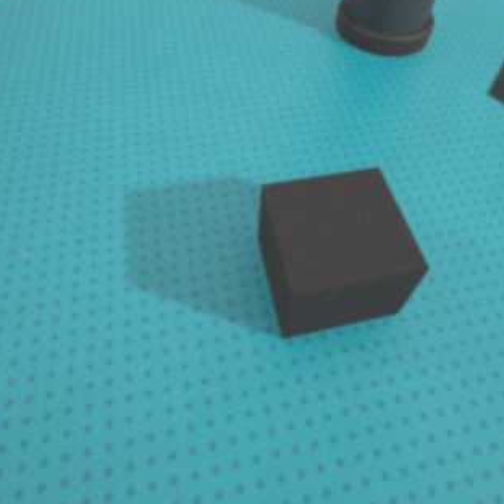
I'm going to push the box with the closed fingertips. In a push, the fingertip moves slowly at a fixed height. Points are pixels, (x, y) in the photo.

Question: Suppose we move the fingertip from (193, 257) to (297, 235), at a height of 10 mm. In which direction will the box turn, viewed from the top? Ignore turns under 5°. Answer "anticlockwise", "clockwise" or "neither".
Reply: clockwise
